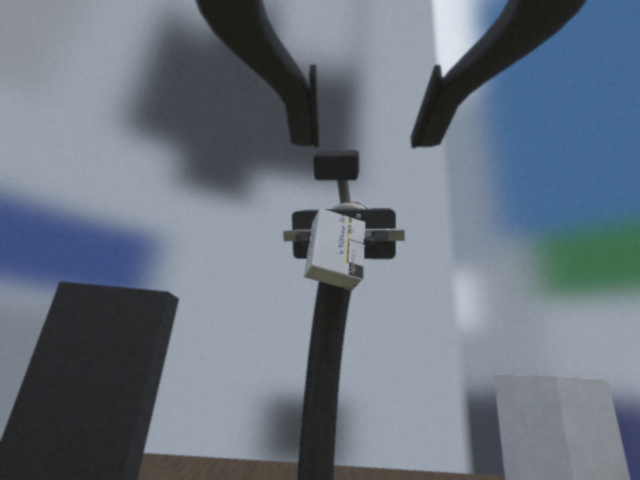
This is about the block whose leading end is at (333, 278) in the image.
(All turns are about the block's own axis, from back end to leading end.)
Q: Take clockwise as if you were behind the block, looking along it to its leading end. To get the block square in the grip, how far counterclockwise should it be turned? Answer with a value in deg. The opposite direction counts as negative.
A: -27

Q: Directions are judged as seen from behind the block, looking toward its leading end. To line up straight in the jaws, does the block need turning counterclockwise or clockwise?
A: Clockwise

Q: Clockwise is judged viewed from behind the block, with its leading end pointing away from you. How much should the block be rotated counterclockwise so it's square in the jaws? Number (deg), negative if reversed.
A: -27
